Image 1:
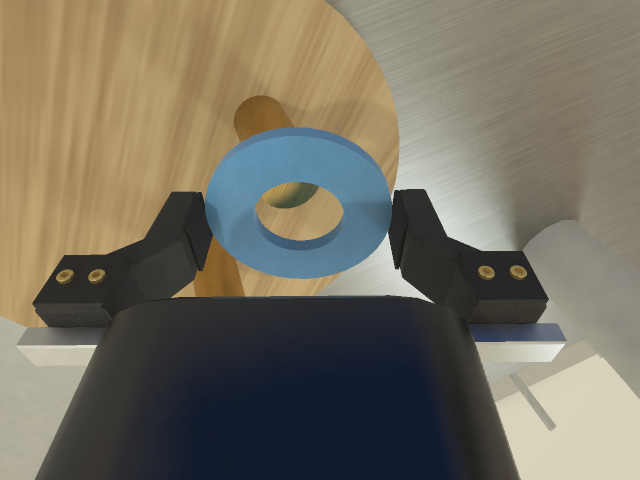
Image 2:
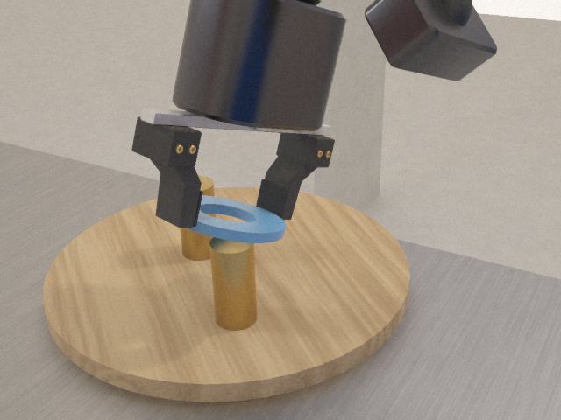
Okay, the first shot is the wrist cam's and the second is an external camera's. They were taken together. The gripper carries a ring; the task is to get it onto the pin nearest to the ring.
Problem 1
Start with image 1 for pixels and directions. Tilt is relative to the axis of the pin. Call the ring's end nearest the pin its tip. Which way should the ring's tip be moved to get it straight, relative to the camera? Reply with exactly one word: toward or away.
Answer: toward
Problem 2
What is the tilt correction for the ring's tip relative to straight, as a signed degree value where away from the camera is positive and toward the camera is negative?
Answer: -7°
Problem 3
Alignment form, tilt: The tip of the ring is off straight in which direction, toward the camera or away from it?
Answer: The tip is off straight by 7° away from the camera.
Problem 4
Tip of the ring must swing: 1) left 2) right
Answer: 1
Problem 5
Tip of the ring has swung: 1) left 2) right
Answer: 2
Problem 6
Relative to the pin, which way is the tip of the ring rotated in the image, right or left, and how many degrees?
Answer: Right, 18 degrees
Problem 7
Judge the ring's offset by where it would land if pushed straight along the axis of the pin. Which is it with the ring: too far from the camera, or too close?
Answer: Too far from the camera, 3.9 mm.
